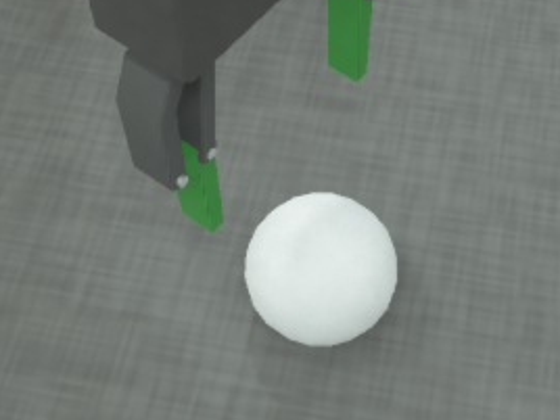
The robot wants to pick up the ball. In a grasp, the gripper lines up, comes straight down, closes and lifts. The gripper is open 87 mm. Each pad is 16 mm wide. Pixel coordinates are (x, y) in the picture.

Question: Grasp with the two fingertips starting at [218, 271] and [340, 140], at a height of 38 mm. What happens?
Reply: A finger catches its edge, and pushes it aside.
